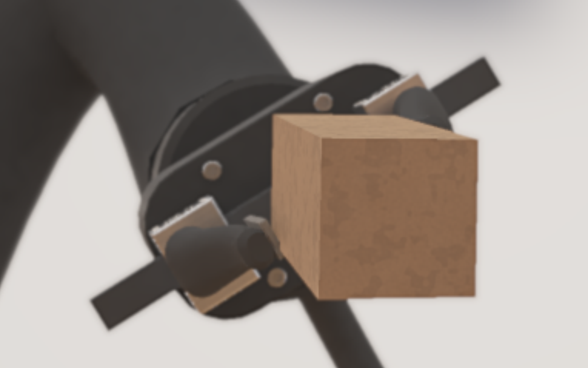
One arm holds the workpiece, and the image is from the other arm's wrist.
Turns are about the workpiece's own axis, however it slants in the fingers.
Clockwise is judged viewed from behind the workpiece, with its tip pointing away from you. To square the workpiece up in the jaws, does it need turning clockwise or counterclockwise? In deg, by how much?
clockwise, 32°

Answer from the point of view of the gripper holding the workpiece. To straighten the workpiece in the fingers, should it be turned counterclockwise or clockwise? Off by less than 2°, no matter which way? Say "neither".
clockwise

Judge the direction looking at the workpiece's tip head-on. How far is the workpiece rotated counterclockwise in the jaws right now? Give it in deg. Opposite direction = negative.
-32
